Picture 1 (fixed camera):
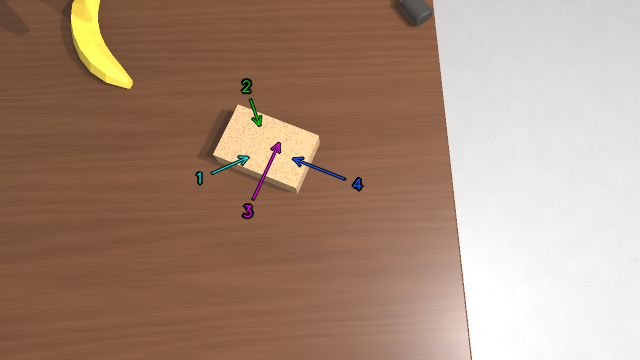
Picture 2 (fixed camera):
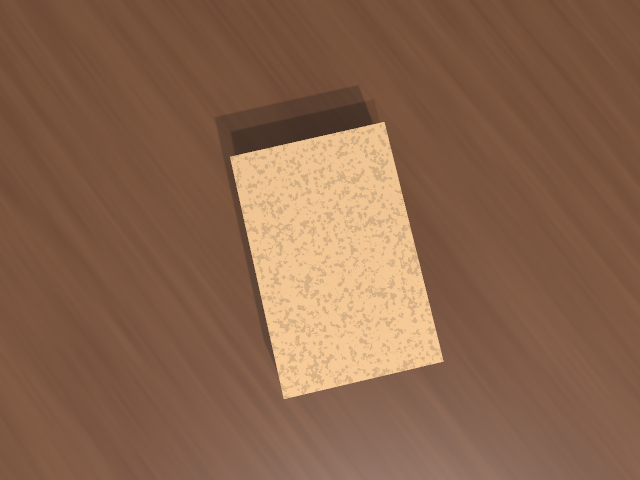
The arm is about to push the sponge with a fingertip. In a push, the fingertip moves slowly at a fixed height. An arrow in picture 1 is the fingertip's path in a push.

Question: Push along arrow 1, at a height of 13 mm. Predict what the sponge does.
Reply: It slides, and turns clockwise by about 10° (seen from above).
